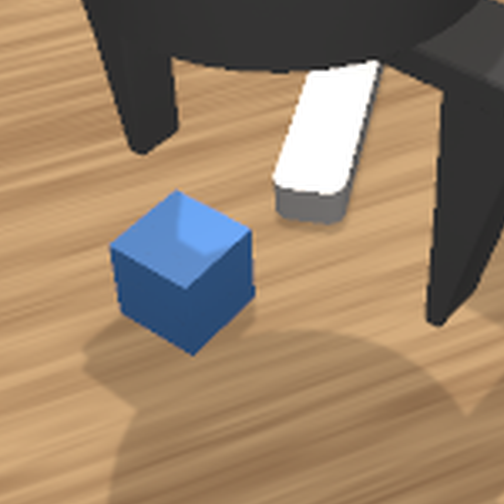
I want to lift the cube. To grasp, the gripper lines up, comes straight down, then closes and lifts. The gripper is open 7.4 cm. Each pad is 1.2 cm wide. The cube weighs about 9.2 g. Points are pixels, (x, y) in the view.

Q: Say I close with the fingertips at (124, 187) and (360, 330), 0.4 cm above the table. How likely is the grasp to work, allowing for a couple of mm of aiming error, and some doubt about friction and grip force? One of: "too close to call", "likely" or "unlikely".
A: too close to call
